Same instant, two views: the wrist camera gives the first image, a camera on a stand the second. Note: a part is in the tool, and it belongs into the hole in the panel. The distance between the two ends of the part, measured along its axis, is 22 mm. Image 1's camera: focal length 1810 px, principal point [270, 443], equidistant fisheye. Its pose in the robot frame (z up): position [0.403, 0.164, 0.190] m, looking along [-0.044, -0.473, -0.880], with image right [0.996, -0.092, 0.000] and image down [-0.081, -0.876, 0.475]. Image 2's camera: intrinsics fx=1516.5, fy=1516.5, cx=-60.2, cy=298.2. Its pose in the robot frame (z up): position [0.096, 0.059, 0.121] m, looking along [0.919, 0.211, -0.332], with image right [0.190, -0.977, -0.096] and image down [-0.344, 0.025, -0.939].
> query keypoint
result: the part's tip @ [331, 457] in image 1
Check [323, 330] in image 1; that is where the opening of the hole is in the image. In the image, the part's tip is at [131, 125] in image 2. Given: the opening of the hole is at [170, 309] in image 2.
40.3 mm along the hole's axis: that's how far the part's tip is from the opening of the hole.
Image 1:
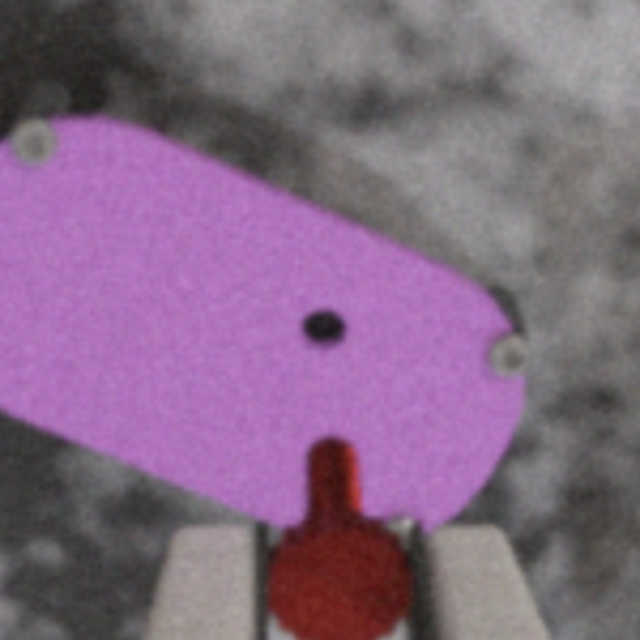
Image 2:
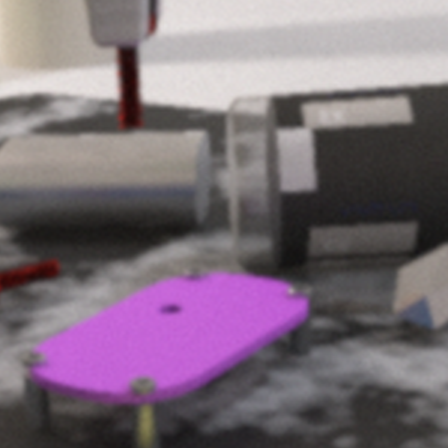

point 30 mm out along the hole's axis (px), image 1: [331, 461]
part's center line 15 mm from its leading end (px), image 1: [336, 545]
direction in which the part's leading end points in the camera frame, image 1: [0.00, -0.48, 0.88]
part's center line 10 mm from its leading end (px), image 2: [128, 77]
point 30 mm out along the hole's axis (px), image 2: [163, 173]
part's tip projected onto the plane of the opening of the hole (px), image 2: [141, 309]
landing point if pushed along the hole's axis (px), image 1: [320, 280]
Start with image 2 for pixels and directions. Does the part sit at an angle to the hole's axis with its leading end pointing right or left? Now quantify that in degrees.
0.0°
